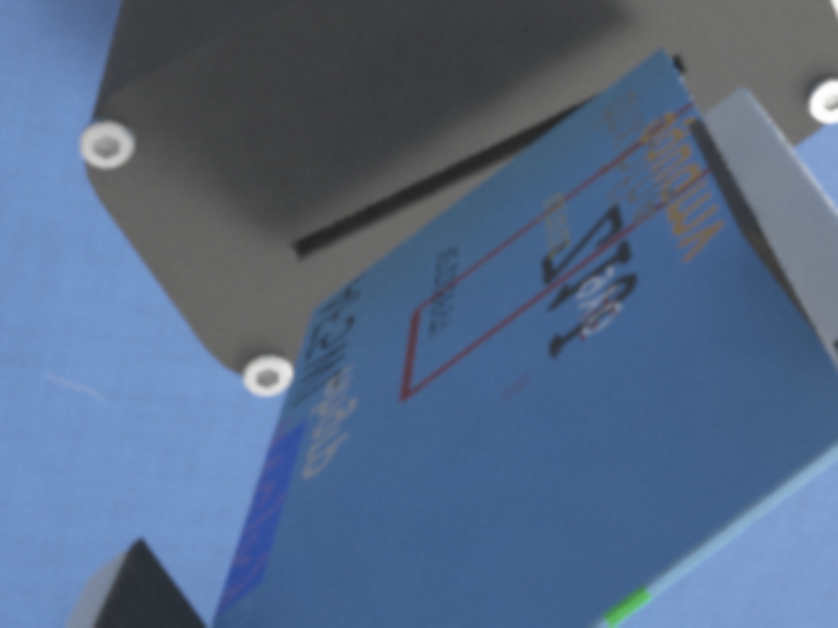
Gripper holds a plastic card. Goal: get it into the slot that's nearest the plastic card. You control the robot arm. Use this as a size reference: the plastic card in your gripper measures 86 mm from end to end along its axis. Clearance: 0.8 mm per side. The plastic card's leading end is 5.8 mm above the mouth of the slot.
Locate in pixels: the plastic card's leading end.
(490, 180)

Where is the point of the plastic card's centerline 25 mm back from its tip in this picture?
(488, 263)

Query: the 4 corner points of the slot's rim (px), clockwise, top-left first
(289, 245), (678, 56), (685, 70), (298, 259)

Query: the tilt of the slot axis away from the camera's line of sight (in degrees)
37

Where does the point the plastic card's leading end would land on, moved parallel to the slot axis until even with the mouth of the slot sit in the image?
(483, 151)

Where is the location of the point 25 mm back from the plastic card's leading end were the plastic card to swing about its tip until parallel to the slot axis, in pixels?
(524, 332)

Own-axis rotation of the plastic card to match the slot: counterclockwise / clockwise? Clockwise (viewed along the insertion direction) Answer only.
clockwise

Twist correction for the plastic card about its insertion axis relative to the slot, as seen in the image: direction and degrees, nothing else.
clockwise 11°

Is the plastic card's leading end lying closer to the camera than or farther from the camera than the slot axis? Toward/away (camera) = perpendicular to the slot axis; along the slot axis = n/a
closer

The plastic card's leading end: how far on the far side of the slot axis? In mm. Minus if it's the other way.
-1.2

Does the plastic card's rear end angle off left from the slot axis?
yes

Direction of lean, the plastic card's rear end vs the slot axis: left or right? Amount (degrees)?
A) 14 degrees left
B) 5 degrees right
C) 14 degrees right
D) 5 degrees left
D

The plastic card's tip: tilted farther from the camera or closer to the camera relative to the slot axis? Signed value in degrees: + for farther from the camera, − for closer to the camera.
20

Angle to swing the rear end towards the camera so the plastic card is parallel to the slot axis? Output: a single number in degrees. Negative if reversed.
-20

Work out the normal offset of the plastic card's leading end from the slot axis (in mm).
1.2
